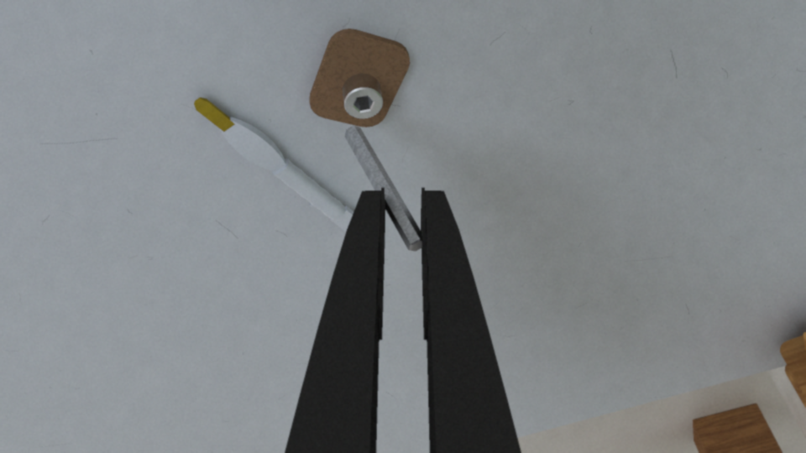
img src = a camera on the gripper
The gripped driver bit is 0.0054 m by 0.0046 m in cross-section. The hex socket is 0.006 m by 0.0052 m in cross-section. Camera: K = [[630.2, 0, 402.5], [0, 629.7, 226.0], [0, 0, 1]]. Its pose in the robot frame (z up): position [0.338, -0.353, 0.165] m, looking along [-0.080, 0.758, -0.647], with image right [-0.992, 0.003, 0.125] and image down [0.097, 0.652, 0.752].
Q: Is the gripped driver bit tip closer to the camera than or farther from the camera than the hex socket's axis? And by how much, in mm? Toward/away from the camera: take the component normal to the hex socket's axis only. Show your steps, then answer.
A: Tip at (352, 131), hex socket at (363, 104)
Gap along the axis ≈ 10.8 mm
Pushed straight in, it lands at (349, 108)
Its miss has a component of 2.6 px farther from the camera
Scale that way ≈ 2.61 px/mm
Offset = 2.6 / 2.61 = 1.0 mm
So: 1.0 mm farther
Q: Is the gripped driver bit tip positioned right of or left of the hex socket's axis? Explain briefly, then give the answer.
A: Tip at (352, 131), hex socket at (363, 104)
Gap along the axis ≈ 10.8 mm
Pushed straight in, it lands at (349, 108)
Its miss has a component of 14.5 px left
Scale that way ≈ 3.27 px/mm
Offset = 14.5 / 3.27 = 4.4 mm
So: left
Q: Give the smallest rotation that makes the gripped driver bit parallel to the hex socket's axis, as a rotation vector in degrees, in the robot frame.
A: [6, 18, 0]
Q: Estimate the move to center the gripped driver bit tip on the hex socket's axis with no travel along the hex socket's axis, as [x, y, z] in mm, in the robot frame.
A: [-4.4, -1.2, 0.0]
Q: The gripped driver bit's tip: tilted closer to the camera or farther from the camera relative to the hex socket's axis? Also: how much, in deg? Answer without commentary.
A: 7 deg closer
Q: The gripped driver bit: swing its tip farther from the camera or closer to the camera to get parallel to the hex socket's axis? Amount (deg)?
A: 7 deg farther
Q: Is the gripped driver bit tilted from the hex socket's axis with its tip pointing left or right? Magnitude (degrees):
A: 18 deg left
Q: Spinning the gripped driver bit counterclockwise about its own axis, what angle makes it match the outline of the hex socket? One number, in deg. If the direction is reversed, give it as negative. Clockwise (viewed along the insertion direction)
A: -11
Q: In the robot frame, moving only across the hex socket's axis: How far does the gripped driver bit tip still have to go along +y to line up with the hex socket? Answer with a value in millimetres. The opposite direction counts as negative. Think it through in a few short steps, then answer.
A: Move right ≈ 4.4 mm, along [-1.00, -0.04, 0.00]
Move farther from the camera ≈ -1.0 mm, along [-0.04, 1.00, 0.00]
y: 4.4 × -0.04 + -1.0 × 1.0 = -1.2 mm
So: -1.2
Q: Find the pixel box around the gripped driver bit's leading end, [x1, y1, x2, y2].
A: [344, 124, 359, 137]
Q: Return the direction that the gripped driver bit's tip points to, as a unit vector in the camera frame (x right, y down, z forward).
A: [-0.43, -0.75, 0.50]
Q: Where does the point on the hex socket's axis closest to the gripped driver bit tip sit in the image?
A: (366, 127)
